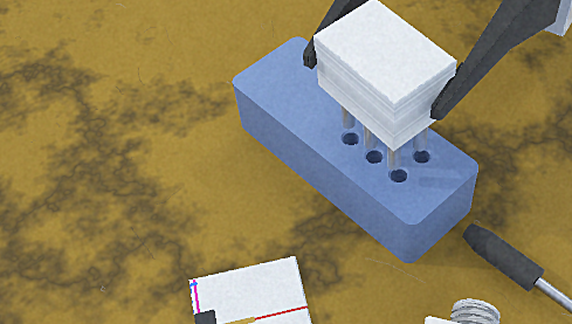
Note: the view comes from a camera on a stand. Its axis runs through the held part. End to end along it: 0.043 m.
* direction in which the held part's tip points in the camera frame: [0.04, 0.55, 0.83]
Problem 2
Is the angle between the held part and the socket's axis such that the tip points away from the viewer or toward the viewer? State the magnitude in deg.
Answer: away, 2 degrees
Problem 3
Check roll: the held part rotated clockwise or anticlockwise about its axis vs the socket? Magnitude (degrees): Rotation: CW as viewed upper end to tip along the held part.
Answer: clockwise, 4 degrees
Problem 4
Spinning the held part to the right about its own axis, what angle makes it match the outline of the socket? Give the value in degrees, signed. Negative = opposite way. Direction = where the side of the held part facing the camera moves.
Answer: 4
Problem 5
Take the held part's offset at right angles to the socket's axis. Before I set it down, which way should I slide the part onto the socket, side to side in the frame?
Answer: Right
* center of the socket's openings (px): (386, 146)
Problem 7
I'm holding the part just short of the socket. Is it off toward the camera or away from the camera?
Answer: It's off toward the camera.
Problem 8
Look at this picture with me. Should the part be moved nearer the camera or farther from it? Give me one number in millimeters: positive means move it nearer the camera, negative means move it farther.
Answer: -2 mm
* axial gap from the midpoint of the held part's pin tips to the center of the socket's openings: 0.9 cm
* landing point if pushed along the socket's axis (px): (383, 151)
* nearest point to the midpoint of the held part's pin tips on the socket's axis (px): (386, 129)
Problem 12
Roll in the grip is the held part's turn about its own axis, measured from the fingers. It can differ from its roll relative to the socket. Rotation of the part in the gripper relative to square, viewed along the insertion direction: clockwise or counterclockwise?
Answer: Clockwise
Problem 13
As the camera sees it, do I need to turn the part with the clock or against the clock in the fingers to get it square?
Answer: against
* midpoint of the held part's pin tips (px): (383, 134)
